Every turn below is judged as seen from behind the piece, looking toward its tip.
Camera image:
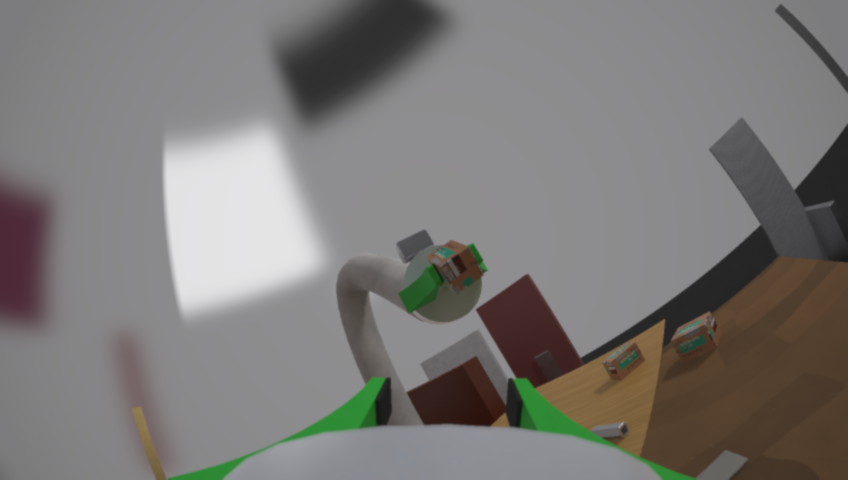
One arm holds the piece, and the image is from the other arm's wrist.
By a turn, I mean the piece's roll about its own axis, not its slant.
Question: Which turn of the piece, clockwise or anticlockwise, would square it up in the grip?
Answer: Anticlockwise
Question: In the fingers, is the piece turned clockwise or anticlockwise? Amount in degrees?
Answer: Clockwise, 7 deg
